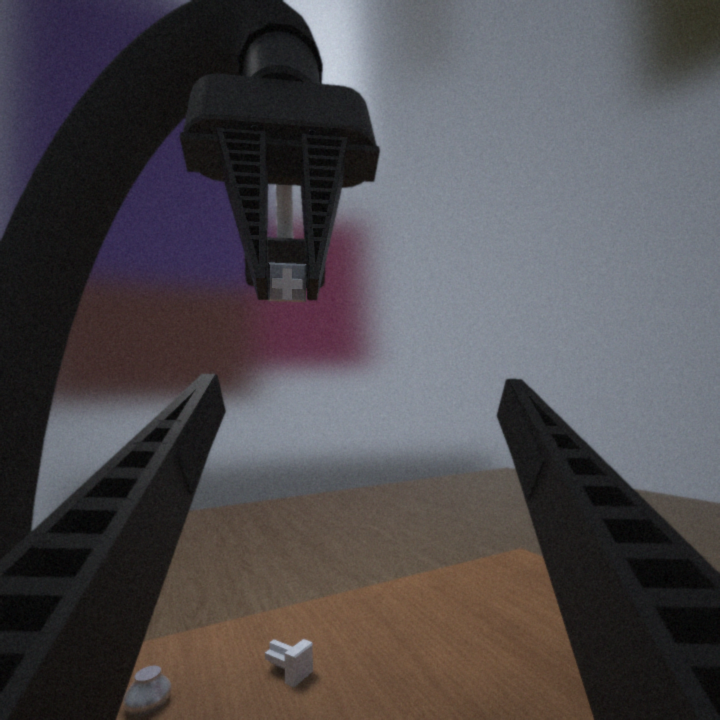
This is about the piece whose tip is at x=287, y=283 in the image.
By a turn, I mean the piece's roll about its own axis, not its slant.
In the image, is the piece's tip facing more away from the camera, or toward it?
toward

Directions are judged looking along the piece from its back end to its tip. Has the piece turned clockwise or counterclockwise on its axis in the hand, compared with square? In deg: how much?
counterclockwise, 2 deg

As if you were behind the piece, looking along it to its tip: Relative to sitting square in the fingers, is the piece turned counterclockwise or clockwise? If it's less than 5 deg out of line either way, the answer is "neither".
neither
